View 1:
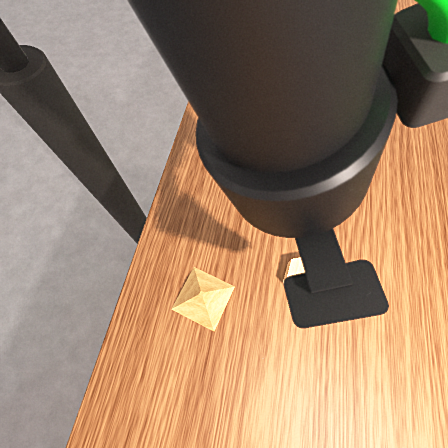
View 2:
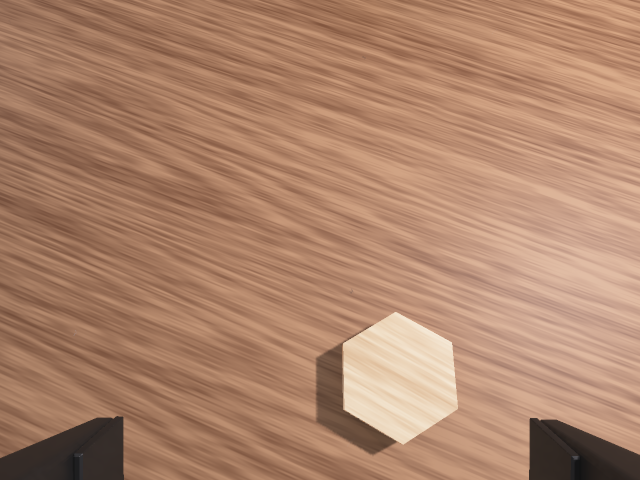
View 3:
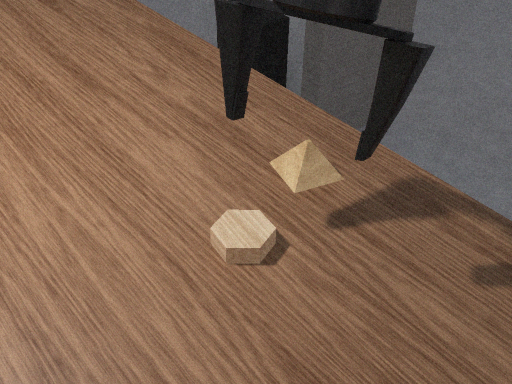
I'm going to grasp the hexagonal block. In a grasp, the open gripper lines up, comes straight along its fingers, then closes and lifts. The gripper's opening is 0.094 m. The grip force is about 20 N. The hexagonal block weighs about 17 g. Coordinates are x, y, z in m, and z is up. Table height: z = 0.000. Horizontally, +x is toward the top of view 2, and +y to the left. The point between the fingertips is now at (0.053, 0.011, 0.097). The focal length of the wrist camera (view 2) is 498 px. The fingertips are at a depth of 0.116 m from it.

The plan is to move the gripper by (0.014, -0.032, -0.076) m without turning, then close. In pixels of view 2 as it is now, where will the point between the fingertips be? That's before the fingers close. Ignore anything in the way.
(408, 396)

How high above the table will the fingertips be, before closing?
0.021 m

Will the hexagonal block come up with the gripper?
No

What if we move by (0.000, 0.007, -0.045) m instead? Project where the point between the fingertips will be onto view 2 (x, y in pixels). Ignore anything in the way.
(302, 440)

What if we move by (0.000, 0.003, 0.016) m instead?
(311, 457)

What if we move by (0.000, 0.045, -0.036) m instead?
(175, 442)

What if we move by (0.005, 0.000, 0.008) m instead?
(325, 429)
